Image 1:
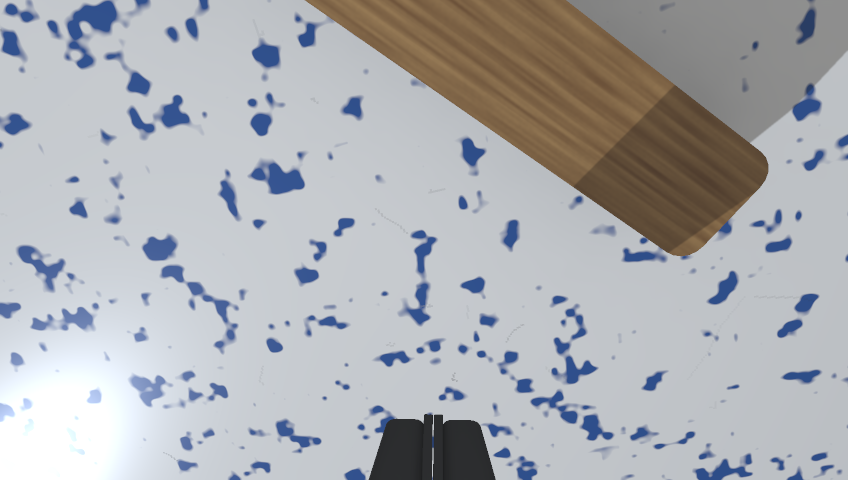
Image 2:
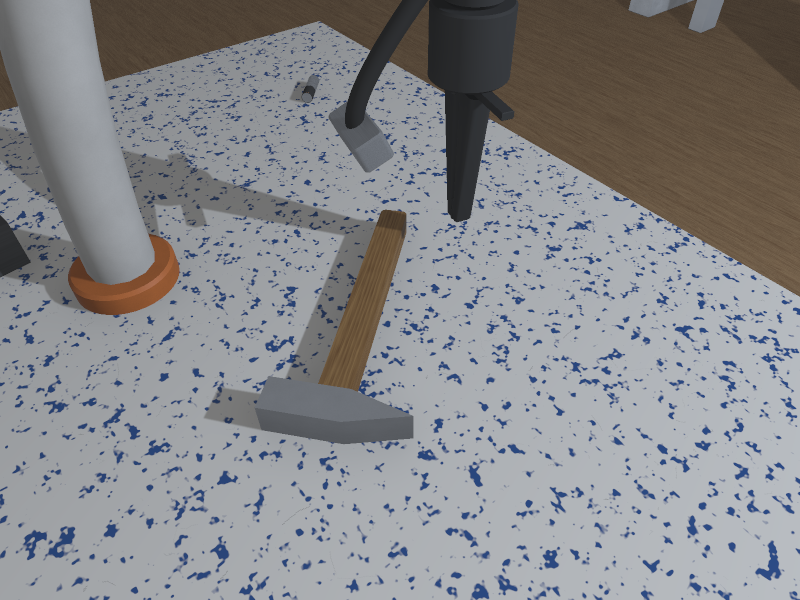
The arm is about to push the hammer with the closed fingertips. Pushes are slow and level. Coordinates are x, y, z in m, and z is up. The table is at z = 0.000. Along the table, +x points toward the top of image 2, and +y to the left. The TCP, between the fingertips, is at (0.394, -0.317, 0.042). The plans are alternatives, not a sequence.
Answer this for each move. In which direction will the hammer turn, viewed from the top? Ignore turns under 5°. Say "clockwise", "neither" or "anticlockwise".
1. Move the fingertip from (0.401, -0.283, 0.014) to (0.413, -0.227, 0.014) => anticlockwise
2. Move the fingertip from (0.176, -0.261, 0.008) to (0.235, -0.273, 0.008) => anticlockwise
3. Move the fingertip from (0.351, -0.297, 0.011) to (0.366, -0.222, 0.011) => anticlockwise
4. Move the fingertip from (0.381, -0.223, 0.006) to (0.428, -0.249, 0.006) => neither
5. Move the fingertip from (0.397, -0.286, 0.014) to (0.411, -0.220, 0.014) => anticlockwise
